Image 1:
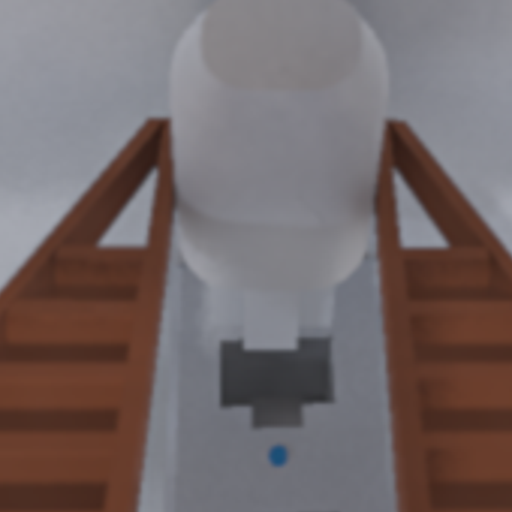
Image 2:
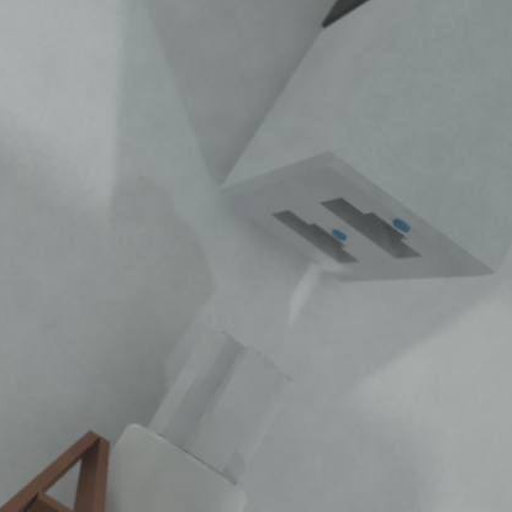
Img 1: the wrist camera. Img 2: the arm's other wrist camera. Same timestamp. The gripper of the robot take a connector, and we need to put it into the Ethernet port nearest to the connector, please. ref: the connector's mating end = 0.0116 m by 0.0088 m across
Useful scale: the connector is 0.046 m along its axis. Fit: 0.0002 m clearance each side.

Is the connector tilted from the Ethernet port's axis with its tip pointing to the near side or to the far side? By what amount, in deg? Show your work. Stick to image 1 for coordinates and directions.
If it were straight, the connector would be seen about 25° from end-on
It's seen about 23° from end-on
Its back end leans 25 - 23 = 2° to the near side, so its tip points to the far side
Final answer: 2 degrees to the far side
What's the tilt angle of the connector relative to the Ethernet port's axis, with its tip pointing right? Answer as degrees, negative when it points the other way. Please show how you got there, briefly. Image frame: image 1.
Tip at (271, 292)
30 mm back along its center line: (277, 143)
If it were straight, that would be at (275, 128)
The difference has a component of 1.7 px right
At about 11.97 px/mm, that's 1.7 / 11.97 = 0.1 mm
Its back end leans asin(0.1 / 30) = 0° that way
Final answer: 0
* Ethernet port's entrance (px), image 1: (277, 371)
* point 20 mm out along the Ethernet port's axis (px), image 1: (280, 283)
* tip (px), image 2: (250, 355)
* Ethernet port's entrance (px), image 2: (314, 237)
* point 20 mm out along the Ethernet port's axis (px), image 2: (236, 366)
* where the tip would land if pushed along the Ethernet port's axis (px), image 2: (319, 241)
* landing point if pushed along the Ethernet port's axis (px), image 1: (269, 370)
